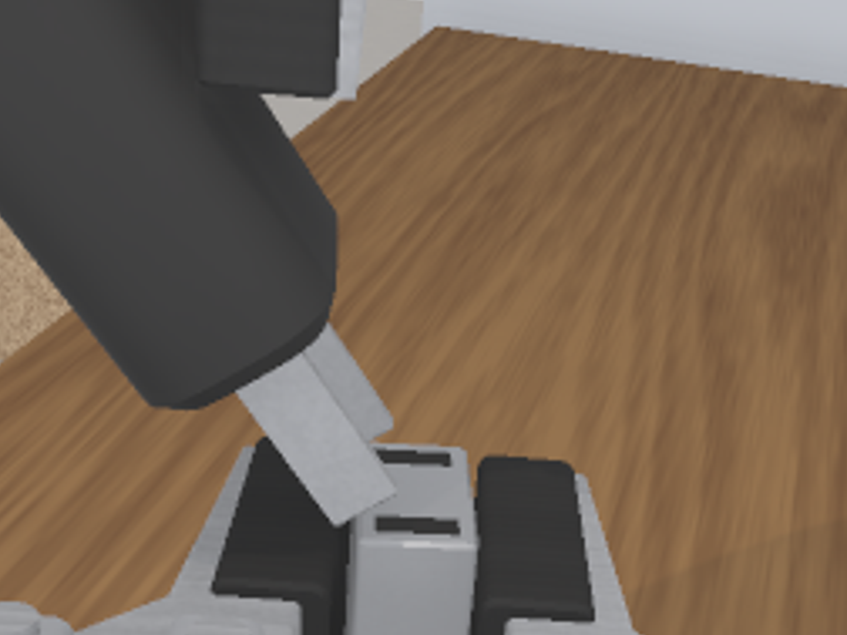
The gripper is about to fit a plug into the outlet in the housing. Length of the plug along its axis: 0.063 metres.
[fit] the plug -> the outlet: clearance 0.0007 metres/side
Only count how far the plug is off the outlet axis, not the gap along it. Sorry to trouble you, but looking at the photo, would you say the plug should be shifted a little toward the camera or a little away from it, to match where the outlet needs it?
away

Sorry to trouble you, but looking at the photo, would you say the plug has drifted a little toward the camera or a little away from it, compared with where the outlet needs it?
toward

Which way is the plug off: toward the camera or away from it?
Toward the camera, 4.6 mm.

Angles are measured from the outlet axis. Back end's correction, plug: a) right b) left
a

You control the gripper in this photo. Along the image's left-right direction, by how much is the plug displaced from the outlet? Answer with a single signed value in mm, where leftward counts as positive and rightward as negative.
+4.4 mm

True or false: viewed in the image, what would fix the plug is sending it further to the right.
True

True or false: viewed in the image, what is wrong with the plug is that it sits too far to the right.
False
